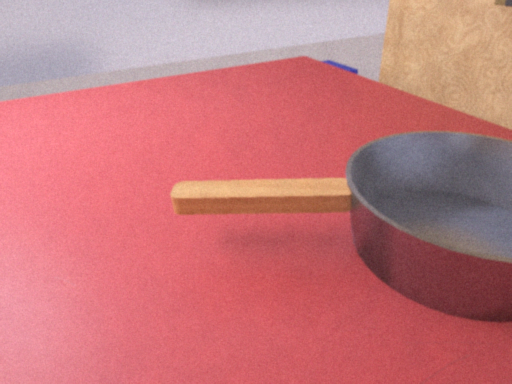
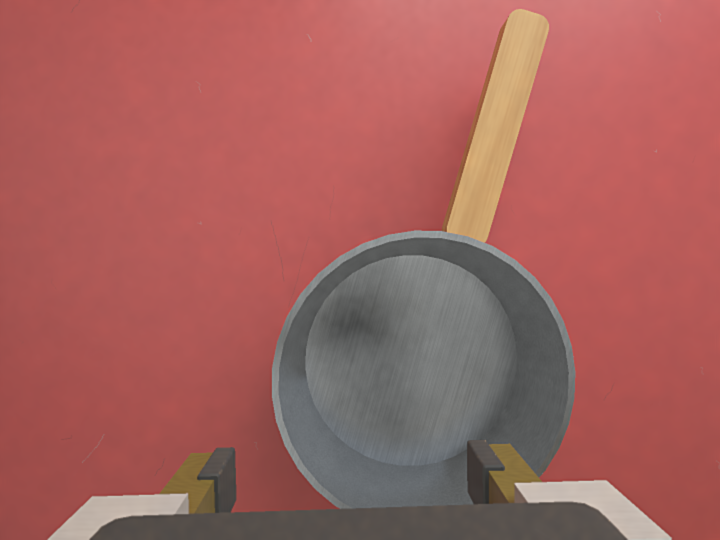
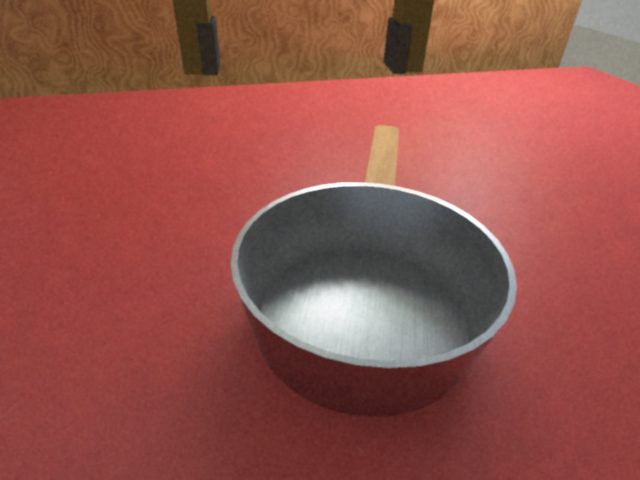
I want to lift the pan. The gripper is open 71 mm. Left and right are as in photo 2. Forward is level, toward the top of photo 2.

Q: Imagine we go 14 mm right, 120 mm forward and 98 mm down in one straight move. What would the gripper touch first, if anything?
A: Nothing
